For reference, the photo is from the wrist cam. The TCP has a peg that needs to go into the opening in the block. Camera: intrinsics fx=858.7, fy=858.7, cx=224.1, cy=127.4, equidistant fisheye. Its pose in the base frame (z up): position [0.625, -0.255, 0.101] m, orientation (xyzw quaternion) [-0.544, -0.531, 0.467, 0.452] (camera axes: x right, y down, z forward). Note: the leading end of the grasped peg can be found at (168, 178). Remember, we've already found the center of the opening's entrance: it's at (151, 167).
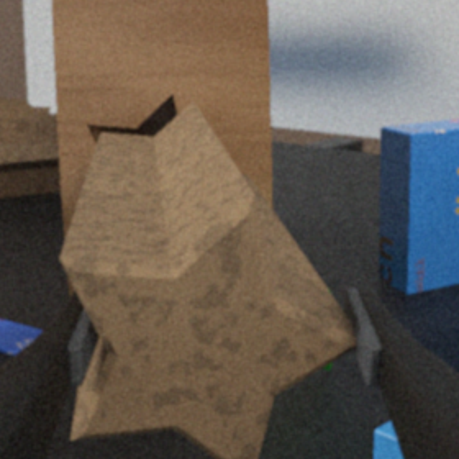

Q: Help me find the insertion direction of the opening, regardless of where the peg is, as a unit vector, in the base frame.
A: [-1.00, 0.00, 0.00]

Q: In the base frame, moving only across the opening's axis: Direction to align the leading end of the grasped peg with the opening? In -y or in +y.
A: -y

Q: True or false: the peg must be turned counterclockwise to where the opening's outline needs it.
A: True

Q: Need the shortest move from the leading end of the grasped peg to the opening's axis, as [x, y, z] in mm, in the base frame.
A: [0.0, -5.8, 0.3]

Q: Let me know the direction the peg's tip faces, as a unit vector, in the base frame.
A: [-0.99, -0.10, -0.03]

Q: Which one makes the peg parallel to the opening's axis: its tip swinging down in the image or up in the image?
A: Up

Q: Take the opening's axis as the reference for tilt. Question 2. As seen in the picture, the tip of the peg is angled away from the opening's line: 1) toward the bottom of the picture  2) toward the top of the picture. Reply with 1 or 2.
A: 1

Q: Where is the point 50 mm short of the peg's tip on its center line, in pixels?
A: (176, 222)

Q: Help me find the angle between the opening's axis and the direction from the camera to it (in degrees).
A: 13°

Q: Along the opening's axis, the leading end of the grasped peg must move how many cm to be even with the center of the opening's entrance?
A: Hard to tell from nearly end-on: about 0.40 to 3.00 cm. A side view would settle it.

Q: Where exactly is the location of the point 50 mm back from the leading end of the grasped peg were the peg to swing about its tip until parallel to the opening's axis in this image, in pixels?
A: (153, 228)

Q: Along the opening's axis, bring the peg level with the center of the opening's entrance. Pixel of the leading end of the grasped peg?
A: (171, 168)
